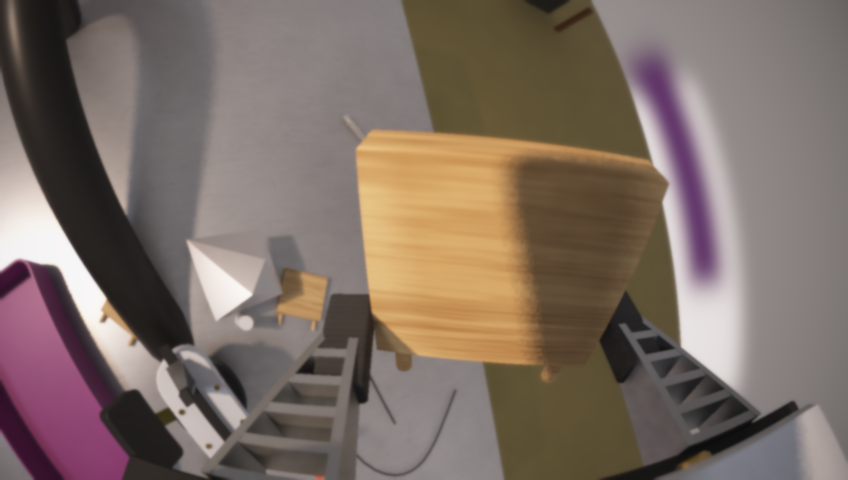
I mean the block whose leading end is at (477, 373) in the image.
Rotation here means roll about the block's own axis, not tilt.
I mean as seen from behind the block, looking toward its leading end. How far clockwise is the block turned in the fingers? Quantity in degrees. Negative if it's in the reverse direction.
+9
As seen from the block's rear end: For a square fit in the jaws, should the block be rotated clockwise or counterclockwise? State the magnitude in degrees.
counterclockwise, 9°
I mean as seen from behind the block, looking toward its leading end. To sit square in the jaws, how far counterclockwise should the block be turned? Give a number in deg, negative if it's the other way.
+9
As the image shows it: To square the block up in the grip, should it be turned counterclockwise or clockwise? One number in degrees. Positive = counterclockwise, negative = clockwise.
+9
